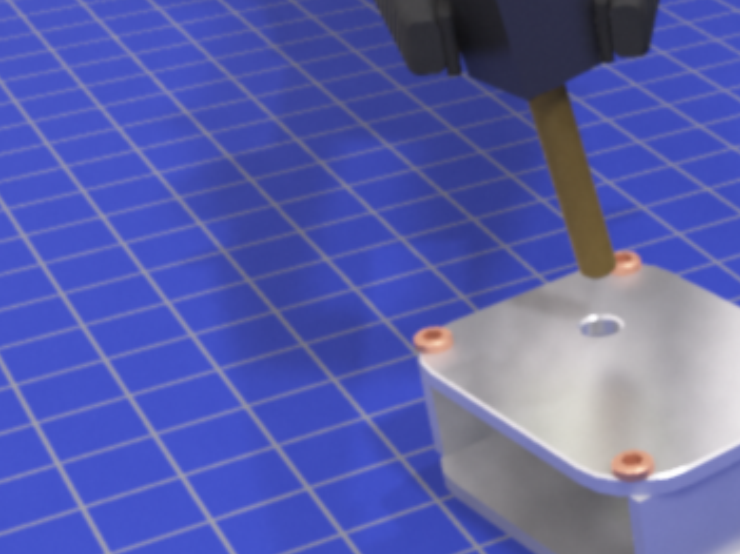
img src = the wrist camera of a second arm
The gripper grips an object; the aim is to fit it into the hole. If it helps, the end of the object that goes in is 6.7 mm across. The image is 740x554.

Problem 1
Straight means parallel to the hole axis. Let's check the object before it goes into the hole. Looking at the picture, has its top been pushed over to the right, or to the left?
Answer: Left
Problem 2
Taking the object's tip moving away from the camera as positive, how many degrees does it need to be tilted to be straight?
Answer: -3°
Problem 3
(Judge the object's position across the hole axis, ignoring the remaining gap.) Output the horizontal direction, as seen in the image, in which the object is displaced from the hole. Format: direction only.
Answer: right
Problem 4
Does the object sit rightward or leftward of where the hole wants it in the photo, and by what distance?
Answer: Rightward, 1.1 mm
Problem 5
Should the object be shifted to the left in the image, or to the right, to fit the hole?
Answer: It should be shifted to the left.
